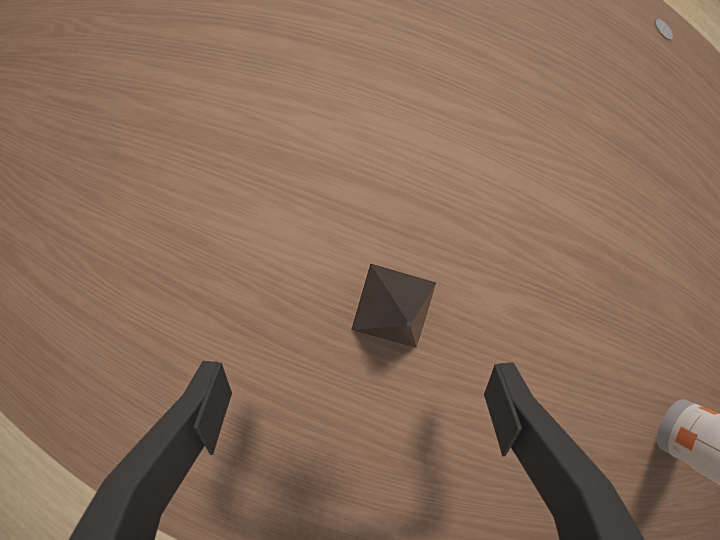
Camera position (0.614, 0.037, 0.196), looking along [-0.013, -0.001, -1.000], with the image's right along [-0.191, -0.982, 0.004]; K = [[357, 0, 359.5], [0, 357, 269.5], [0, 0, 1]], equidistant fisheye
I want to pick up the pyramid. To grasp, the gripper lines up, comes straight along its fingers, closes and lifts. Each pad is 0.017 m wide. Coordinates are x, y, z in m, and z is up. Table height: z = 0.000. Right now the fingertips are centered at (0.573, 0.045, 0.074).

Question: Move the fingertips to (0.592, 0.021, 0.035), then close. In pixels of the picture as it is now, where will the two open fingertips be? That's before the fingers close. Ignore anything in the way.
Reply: (294, 306) and (499, 306)

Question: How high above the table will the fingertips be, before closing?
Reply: 0.035 m

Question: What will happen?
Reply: It's held firmly, and lifts cleanly.

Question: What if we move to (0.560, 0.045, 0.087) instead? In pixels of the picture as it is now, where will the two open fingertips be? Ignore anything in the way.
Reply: (225, 425) and (504, 425)

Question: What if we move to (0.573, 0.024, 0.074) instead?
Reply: (280, 370) and (537, 365)

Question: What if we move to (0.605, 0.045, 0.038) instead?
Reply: (239, 287) and (451, 289)

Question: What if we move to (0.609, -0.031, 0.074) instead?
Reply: (414, 242) and (630, 248)
